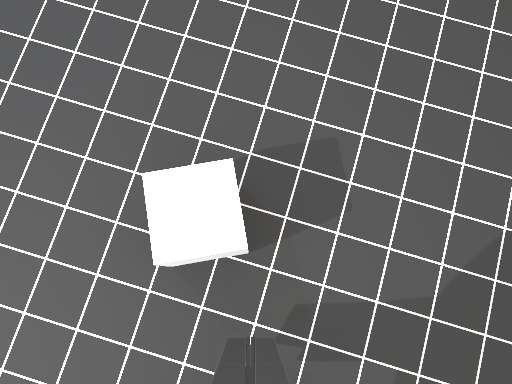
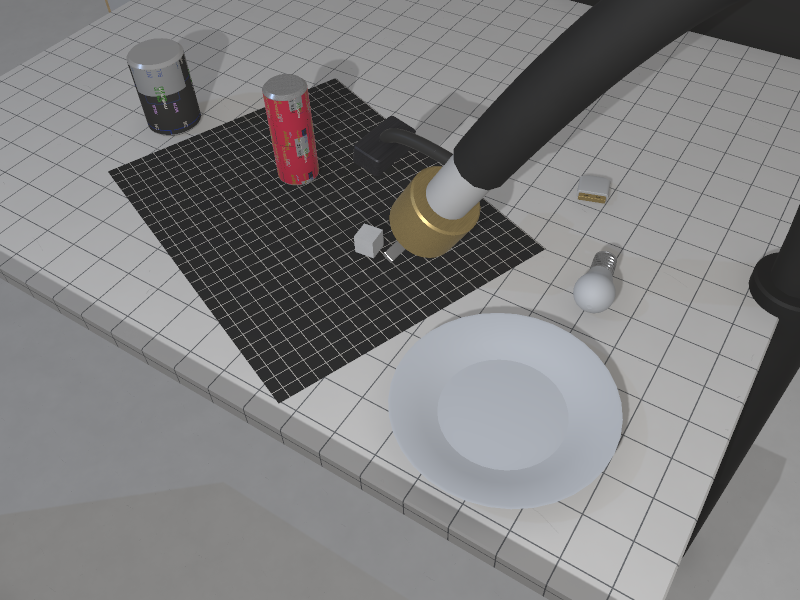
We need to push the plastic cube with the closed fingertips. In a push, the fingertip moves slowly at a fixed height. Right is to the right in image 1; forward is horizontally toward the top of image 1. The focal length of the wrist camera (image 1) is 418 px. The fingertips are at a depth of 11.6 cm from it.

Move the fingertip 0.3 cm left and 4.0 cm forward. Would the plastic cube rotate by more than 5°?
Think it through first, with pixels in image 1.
The push goes from [250, 351] to [239, 208].
In image 1, it goes mostly up.
The center of mass is at [199, 216].
The push's line passes right of the center of mass.
Pushing up, right of the center of mass, turns it counterclockwise.
Answer: Yes.

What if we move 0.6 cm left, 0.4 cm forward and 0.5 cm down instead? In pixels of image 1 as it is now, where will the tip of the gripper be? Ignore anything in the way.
[231, 333]

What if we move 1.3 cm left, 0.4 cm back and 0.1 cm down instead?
[205, 367]
